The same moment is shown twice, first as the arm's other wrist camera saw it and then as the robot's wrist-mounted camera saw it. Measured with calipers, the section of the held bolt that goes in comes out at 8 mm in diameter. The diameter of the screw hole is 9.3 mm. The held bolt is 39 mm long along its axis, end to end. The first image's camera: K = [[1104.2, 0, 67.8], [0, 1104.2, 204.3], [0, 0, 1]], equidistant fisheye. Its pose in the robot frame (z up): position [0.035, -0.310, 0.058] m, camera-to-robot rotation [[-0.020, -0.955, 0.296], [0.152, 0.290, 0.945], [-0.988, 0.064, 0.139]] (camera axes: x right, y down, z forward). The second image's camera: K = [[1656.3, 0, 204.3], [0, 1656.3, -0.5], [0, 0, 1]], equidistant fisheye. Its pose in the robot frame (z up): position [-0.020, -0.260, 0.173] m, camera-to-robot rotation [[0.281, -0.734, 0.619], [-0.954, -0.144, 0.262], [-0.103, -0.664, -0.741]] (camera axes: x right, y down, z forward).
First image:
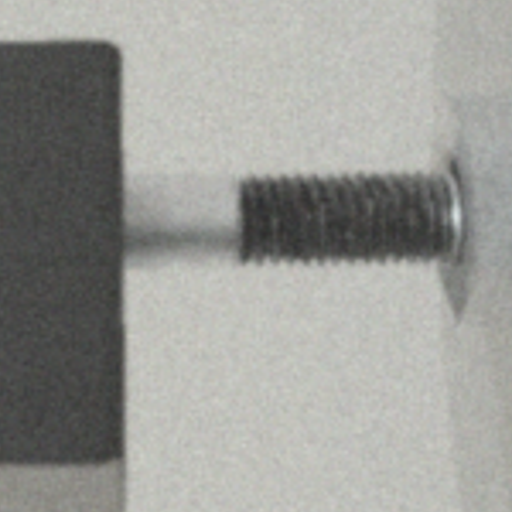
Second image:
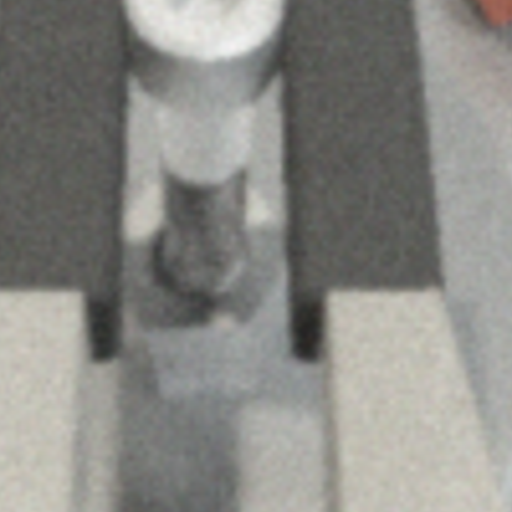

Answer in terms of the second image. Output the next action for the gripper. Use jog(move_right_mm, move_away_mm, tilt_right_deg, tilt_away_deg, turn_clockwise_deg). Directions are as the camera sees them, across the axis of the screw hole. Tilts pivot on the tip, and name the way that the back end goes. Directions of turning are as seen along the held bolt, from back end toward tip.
jog(-0.7, 1.3, -6, 1, 0)
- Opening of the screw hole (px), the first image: (451, 211)
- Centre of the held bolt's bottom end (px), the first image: (449, 217)
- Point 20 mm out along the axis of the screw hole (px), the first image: (218, 226)
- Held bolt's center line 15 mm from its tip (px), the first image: (273, 219)
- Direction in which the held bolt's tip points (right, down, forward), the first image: [1.00, -0.01, -0.05]
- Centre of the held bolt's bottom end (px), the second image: (204, 259)
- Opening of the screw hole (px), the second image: (196, 253)
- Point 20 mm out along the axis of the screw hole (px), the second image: (171, 129)
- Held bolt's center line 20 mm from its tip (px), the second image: (204, 136)
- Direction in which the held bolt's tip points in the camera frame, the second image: [0.00, 0.66, 0.75]
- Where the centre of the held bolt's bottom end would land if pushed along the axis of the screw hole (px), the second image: (205, 262)
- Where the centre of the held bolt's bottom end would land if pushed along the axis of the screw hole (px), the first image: (455, 217)
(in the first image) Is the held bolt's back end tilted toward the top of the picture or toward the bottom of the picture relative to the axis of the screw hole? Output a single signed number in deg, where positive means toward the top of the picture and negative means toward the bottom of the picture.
3
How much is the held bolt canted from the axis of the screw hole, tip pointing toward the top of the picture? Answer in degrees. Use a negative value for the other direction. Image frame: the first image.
-3
